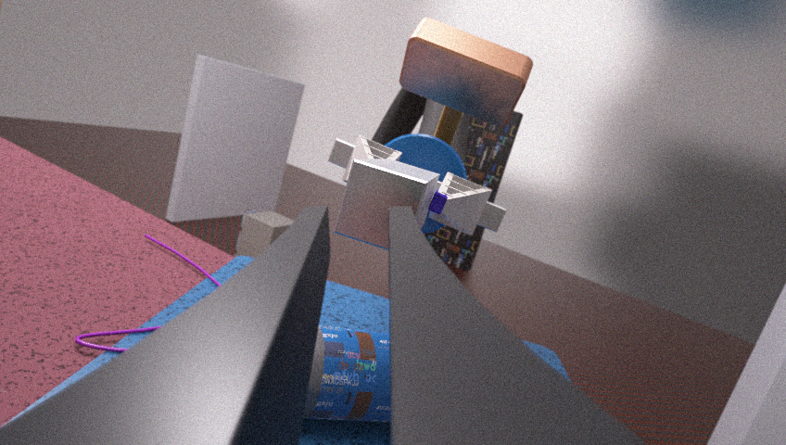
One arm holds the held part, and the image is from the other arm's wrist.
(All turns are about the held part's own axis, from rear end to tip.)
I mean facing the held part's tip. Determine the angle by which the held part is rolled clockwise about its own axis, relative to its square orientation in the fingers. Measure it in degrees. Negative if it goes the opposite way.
-6

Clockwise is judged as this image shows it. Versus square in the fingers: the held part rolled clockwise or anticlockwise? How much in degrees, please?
6° anticlockwise

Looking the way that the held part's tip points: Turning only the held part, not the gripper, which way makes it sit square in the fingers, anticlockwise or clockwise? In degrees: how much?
6° anticlockwise
